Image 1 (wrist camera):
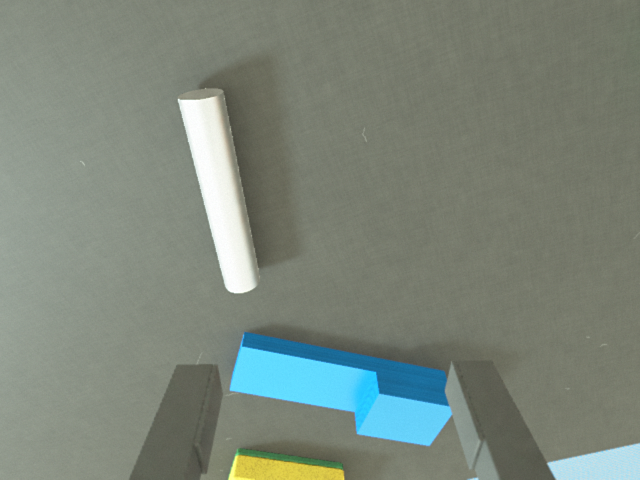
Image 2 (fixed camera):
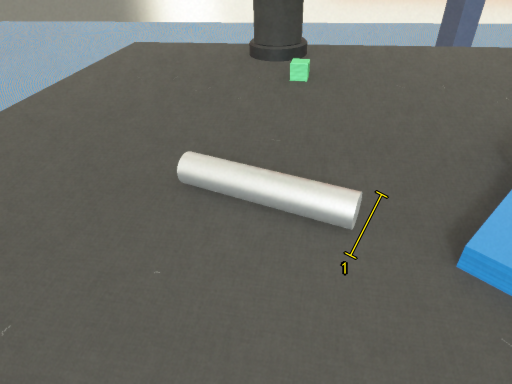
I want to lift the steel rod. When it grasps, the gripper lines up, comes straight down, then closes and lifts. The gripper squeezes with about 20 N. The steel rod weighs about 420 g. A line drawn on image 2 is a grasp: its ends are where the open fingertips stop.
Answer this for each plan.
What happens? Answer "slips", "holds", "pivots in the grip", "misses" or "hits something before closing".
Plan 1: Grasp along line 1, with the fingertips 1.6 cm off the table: misses
